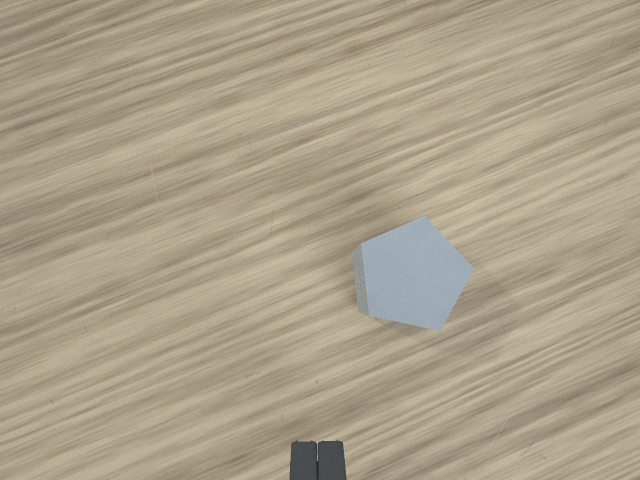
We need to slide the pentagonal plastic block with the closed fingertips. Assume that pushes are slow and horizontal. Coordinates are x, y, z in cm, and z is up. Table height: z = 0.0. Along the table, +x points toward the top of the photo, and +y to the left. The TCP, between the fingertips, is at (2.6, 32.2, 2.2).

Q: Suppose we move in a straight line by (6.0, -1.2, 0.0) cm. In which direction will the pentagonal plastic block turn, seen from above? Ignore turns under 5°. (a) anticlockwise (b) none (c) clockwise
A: c

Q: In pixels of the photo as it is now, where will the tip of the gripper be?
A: (357, 258)

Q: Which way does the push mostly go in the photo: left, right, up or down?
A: up

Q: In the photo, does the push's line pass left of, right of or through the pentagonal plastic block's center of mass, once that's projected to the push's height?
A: Left of it

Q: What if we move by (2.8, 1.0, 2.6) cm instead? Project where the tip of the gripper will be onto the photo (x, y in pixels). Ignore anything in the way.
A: (275, 387)
